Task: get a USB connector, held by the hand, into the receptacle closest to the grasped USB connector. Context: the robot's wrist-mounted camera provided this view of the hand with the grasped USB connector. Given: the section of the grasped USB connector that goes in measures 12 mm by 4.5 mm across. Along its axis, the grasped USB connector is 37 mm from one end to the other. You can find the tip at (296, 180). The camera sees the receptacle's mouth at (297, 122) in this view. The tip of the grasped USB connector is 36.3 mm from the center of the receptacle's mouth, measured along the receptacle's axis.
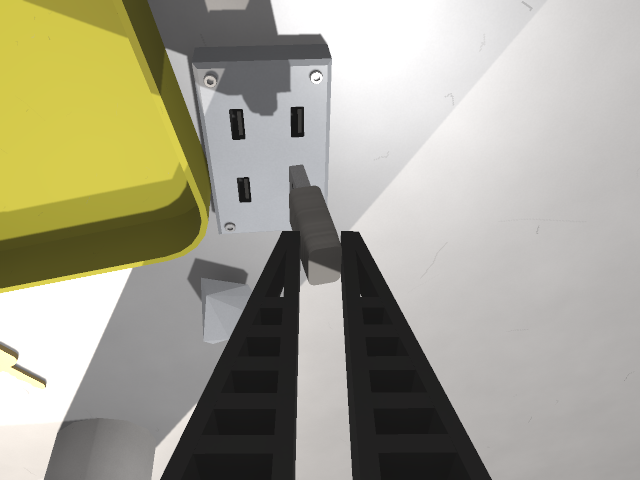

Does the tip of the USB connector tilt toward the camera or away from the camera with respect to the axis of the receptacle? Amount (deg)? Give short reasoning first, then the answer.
If it were straight, the USB connector would be seen about 35° from end-on
It's seen about 40° from end-on
Its rear end leans 40 - 35 = 5° away from the camera, so its tip points toward the camera
So: toward, 5°
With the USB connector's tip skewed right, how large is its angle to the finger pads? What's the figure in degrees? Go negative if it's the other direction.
-13
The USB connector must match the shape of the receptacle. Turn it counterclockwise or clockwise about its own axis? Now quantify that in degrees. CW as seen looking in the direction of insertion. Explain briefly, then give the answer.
Across its tip, its midline runs from (289, 181) to (303, 179)
Matched to the receptacle, that would run from (289, 181) to (303, 179)
So it's rolled about 0°
So: 0°
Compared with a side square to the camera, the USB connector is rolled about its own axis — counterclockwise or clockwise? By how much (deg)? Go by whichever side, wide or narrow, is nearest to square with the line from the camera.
clockwise, 14°
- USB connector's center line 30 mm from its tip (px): (318, 247)
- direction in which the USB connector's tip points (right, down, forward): [-0.24, -0.69, 0.68]
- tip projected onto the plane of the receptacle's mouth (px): (288, 122)
